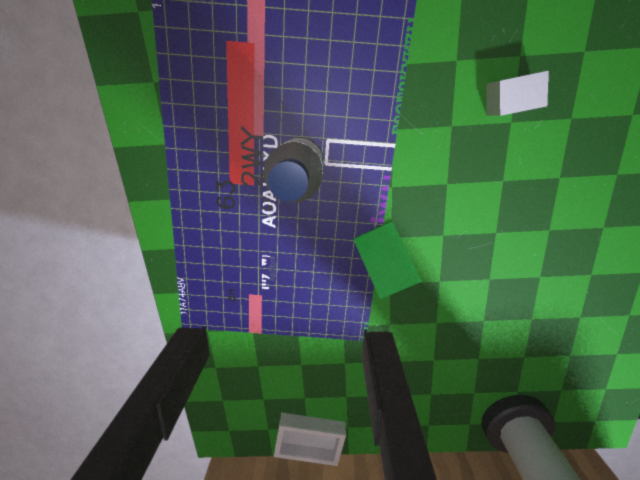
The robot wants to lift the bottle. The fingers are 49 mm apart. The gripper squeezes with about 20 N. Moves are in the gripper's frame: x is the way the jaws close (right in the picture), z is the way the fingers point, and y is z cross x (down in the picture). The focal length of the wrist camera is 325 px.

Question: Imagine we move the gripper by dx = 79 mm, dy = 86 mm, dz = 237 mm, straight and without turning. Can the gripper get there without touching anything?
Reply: No

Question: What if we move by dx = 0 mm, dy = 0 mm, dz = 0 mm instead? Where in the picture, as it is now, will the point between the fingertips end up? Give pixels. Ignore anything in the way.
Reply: (286, 342)

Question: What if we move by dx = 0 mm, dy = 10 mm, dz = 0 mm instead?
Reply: (286, 367)
